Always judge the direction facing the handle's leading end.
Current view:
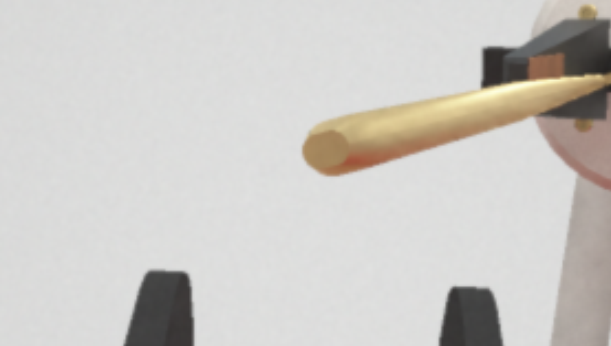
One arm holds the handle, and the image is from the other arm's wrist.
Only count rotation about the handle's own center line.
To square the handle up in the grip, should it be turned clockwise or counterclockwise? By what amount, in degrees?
16 deg clockwise
